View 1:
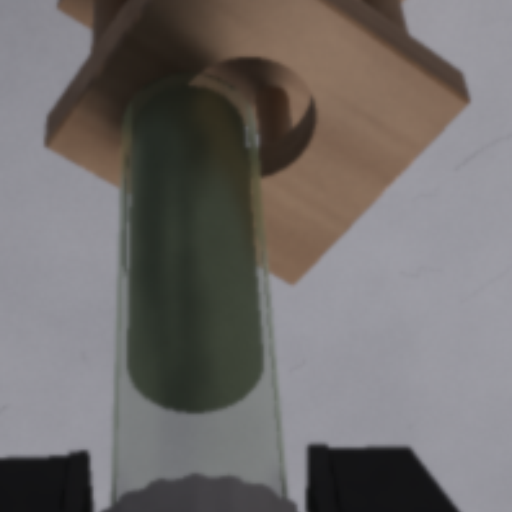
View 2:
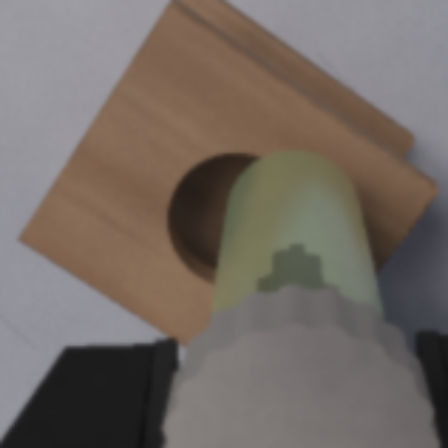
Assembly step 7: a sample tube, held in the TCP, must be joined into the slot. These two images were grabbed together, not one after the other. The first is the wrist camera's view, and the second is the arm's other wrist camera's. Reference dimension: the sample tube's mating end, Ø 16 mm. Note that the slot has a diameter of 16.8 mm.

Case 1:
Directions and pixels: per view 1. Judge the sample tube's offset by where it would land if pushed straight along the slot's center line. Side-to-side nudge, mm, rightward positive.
6.9 mm
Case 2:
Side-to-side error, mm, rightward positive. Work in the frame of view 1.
-6.9 mm
